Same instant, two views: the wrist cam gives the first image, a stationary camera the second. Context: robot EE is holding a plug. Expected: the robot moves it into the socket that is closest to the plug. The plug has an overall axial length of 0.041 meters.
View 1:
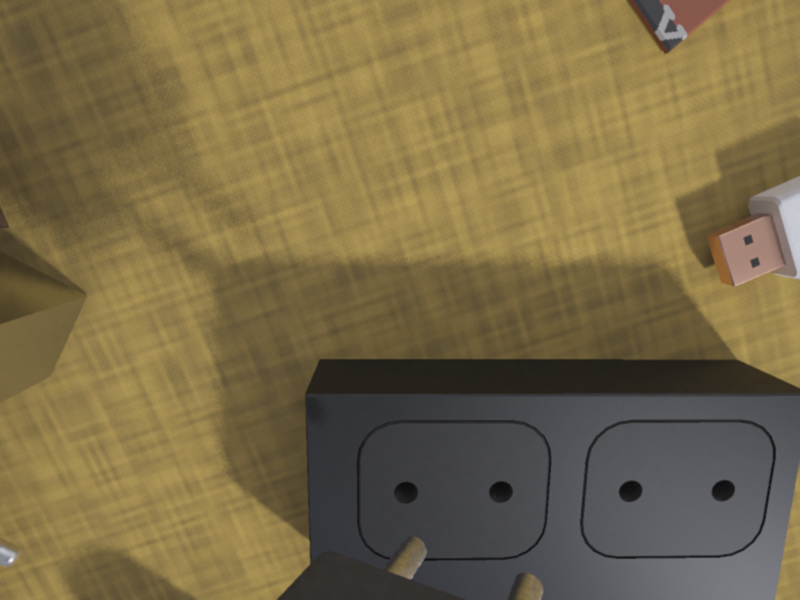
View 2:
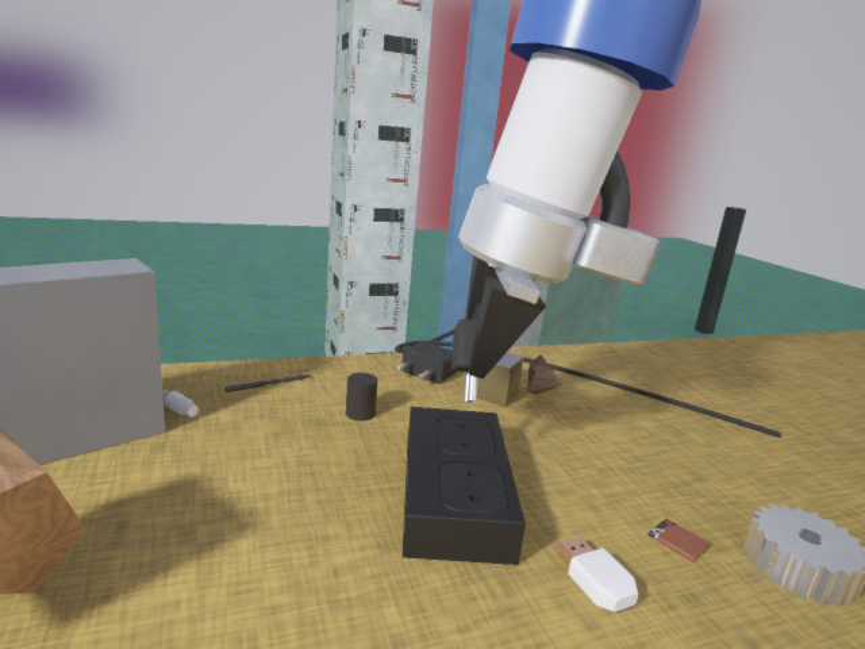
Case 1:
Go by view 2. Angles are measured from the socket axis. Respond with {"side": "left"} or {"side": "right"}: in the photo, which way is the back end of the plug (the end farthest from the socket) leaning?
{"side": "left"}
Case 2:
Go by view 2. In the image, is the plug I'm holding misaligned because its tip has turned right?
Yes
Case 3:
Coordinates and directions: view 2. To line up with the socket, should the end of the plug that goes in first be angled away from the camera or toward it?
away
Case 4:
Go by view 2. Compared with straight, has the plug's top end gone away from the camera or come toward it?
Away
